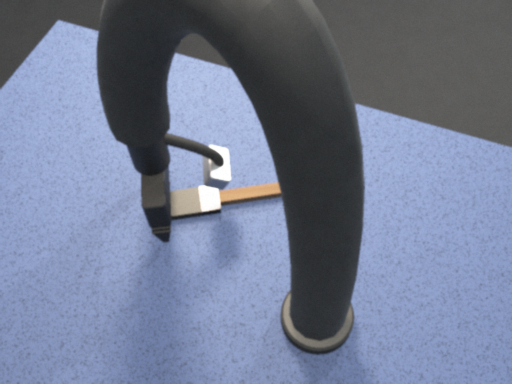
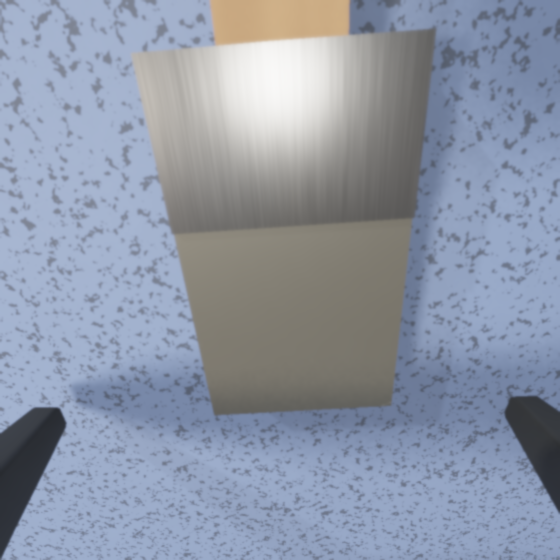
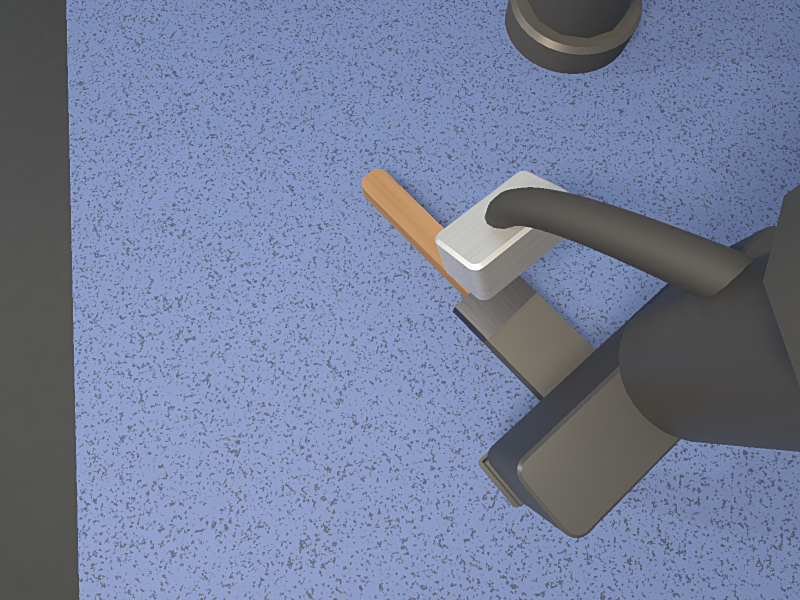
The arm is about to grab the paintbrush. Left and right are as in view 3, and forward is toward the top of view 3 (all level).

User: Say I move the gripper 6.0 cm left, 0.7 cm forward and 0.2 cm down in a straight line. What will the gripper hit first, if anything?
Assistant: The paintbrush
